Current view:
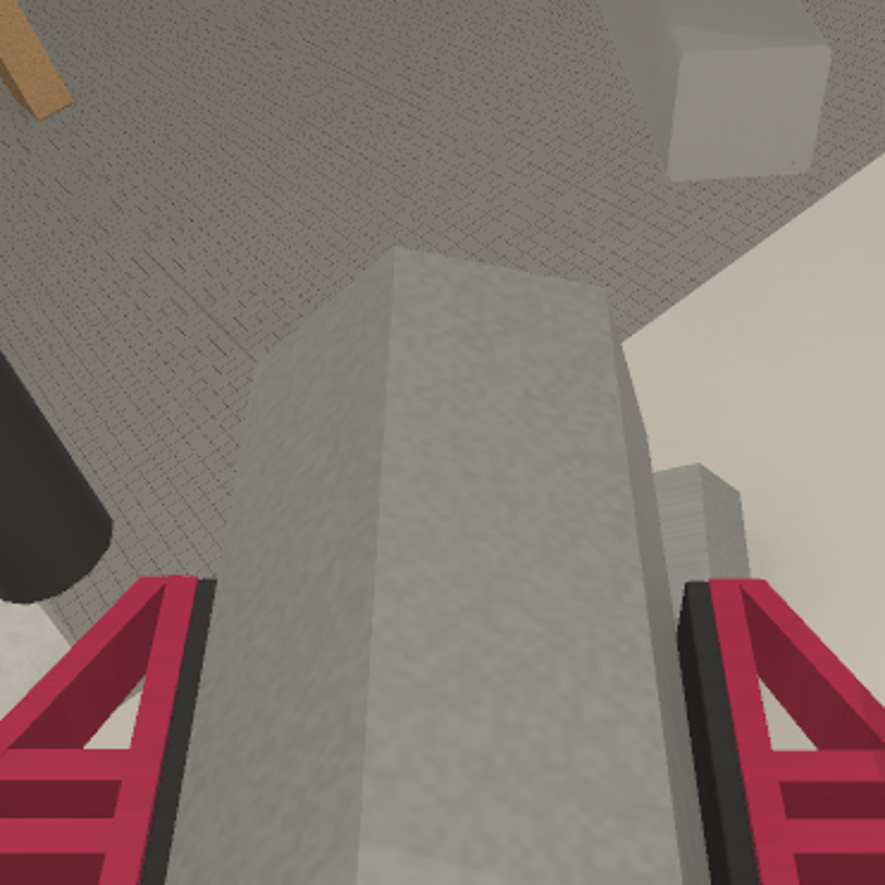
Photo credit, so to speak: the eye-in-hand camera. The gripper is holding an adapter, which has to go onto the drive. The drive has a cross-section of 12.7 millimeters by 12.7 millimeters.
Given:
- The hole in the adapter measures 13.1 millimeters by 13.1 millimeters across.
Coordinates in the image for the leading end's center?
(455, 397)
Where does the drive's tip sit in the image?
(747, 115)
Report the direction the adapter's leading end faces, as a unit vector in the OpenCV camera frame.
[-0.02, -0.60, 0.80]
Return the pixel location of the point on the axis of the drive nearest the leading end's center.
(819, 255)
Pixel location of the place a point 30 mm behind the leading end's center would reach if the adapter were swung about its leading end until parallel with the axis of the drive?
(512, 752)
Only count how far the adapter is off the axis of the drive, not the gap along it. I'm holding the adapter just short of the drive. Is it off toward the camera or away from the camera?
It's off away from the camera.
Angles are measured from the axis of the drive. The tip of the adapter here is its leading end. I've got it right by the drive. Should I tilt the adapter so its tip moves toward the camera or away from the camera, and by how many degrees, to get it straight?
Tip toward the camera, 2°
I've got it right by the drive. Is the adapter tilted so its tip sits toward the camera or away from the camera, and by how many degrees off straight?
Tip away from the camera, 2°
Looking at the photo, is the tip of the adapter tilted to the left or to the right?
To the right.
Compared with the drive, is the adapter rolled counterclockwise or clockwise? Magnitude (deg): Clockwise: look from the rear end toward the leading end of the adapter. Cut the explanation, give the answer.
Counterclockwise, 16 deg
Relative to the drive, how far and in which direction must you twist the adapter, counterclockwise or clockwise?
Twist it 16° clockwise.
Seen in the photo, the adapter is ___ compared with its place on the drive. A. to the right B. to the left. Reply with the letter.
B
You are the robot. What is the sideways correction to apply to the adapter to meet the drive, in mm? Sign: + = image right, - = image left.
+28.7 mm
